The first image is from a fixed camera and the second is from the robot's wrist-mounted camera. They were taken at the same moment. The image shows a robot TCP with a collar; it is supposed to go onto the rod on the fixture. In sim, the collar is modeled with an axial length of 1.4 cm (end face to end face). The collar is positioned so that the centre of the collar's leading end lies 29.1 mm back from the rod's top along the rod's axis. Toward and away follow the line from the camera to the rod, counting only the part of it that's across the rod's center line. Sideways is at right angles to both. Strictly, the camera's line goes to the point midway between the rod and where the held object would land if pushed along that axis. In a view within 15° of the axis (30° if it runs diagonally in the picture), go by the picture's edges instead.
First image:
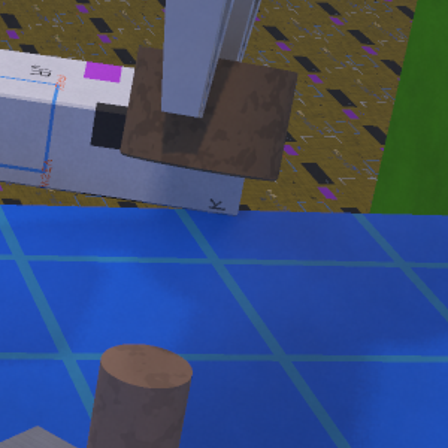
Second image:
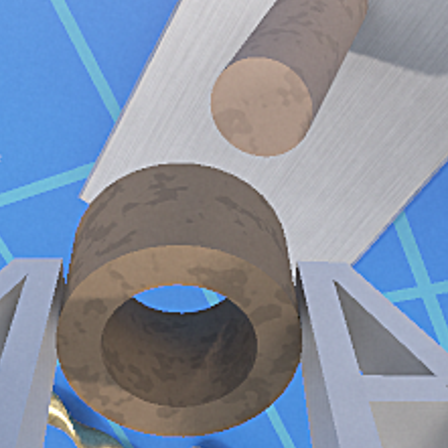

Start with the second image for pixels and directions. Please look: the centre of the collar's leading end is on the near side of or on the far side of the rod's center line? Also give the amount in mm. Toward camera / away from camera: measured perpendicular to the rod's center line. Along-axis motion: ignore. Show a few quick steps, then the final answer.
The second image: leading end at (179, 258), rod at (260, 108)
The first image: leading end at (198, 167), rod at (146, 365)
Let g be the gap along the axis, d the offset away from the second image's camera, and s the offset to the right in the second image
s ≈ 1.0 mm
In the second image it looks 15.4 mm out along the axis: 0.47 g + 0.88 d - 0.01 s = 15.4
In the first image it looks 25.8 mm out along the axis: 0.89 g - 0.25 d + 0.39 s = 25.8
Solving: g = 29.1 mm, d = 2.0 mm
So: Far side, 2.0 mm
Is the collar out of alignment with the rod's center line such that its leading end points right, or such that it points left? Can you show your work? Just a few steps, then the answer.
Leading end at (179, 258)
10 mm back along its center line: (179, 322)
If it were straight, that would be at (141, 321)
The difference has a component of 32.3 px right
At about 11.71 px/mm, that's 32.3 / 11.71 = 2.8 mm
Its rear end leans asin(2.8 / 10) = 16° that way, so its leading end points left
So: Left
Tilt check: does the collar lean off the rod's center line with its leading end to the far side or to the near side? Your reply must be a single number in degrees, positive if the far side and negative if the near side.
10
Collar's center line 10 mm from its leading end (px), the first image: (212, 88)
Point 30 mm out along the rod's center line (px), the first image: (182, 157)
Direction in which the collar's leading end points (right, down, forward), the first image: [-0.16, 0.98, 0.14]
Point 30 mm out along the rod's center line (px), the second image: (176, 243)
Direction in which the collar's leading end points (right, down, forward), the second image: [0.01, -0.61, 0.79]
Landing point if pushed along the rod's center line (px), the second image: (259, 125)
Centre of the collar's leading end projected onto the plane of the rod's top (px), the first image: (162, 369)
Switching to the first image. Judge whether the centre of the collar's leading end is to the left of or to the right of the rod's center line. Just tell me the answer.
Right
